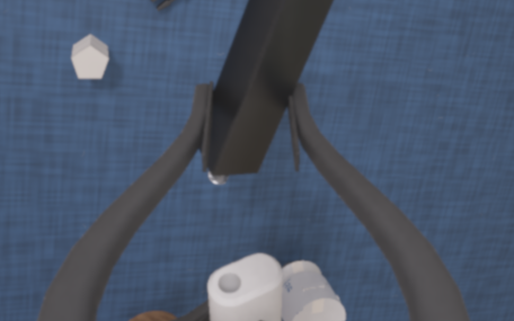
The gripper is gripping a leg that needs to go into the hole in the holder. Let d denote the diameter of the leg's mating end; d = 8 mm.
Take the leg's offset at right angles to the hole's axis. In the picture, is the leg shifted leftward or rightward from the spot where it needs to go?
It's shifted leftward.
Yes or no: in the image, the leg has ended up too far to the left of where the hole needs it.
Yes
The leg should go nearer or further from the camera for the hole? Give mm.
Nearer, 25.1 mm.
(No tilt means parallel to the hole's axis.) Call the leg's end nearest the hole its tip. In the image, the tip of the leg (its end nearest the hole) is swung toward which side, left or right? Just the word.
left
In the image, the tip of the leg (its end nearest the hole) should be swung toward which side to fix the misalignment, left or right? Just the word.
right
